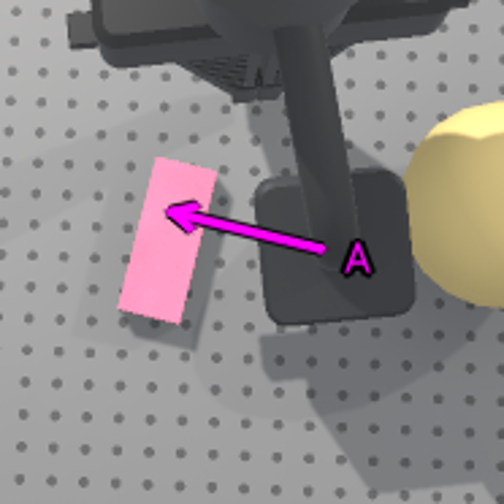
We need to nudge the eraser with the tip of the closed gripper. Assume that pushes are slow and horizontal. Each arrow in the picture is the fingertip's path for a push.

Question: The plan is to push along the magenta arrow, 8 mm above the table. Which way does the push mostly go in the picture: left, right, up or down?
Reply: left

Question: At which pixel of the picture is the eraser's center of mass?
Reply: (168, 241)

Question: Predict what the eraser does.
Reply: It slides, and turns counterclockwise by about 35° (seen from above).
